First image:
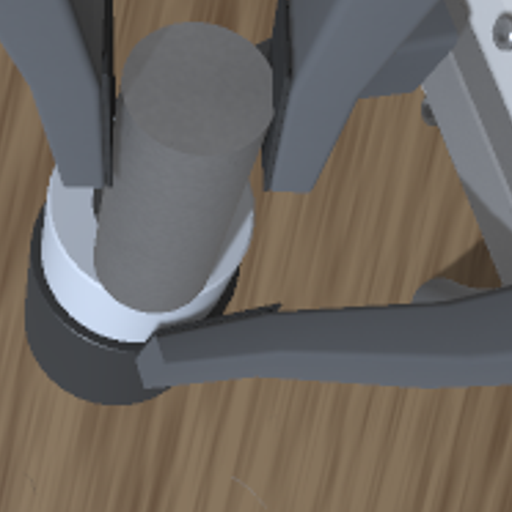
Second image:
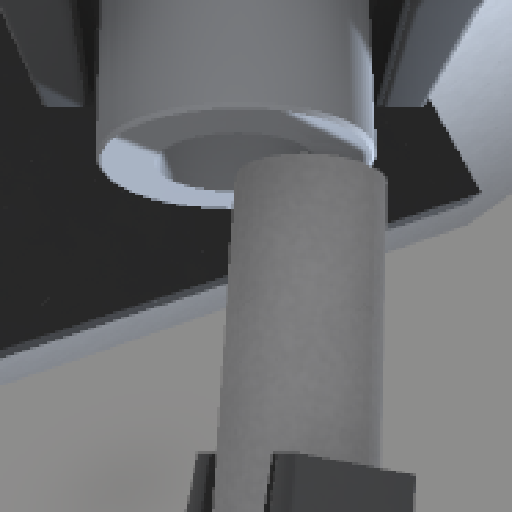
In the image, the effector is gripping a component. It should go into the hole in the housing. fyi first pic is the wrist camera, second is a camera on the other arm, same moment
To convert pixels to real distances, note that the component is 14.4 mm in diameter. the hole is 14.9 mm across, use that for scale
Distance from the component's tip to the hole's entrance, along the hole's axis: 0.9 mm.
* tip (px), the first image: [152, 258]
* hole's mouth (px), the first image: [152, 204]
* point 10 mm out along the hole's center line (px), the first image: [164, 169]
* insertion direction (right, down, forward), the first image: [-0.12, 0.31, 0.94]
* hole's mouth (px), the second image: [235, 163]
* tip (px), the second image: [310, 182]
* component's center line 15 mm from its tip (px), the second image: [303, 336]
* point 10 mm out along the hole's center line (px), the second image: [236, 266]
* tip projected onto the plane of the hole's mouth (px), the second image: [310, 173]
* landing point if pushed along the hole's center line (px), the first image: [151, 261]
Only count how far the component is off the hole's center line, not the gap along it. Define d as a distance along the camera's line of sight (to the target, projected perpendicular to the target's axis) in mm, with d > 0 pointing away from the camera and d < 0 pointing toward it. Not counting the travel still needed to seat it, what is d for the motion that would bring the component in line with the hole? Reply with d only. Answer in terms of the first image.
7.3
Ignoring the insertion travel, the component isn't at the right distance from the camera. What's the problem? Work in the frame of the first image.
It's too close to the camera.
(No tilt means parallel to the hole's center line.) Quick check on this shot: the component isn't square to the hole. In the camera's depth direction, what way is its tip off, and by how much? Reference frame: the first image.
Toward the camera, 4°
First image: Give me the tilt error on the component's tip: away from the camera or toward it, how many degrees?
Toward the camera, 4°
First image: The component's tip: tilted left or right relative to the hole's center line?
right
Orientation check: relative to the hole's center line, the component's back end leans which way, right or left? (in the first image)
left
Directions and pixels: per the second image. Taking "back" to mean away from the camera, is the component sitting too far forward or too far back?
too far back
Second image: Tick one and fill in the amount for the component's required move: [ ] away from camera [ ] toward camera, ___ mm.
Toward camera, 2.9 mm
